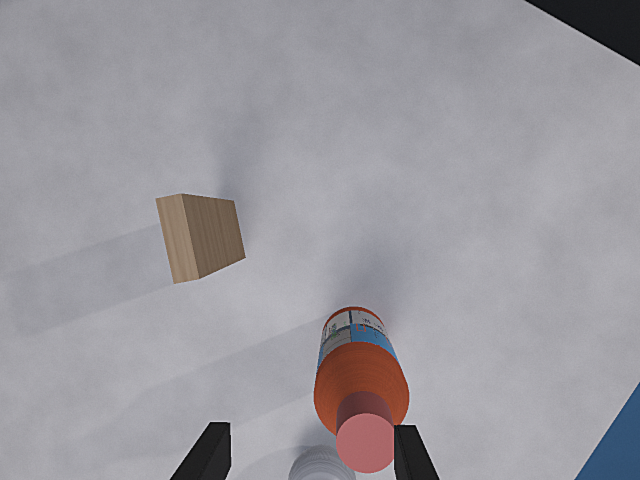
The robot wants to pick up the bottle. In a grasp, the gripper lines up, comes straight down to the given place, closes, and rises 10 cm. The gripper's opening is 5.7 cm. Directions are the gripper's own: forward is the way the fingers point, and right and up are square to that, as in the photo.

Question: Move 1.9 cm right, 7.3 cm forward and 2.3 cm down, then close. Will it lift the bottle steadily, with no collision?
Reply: Yes.
